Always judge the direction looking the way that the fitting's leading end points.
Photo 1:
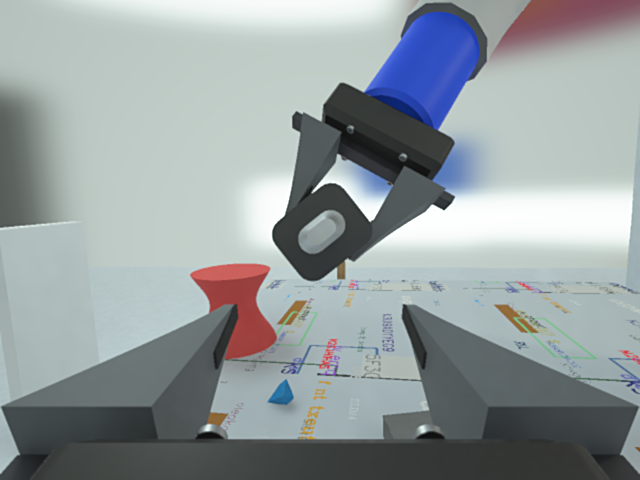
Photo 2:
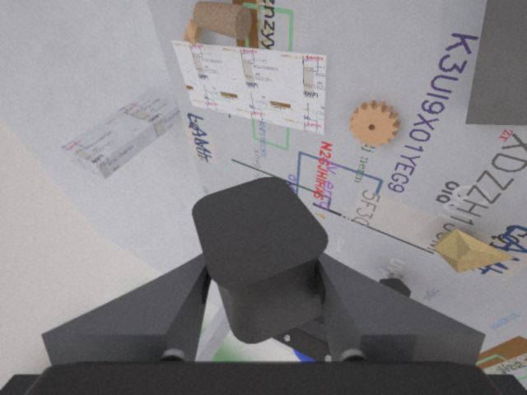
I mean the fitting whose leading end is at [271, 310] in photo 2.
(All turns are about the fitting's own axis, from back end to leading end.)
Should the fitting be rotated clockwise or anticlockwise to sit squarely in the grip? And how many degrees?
Clockwise, 21 degrees
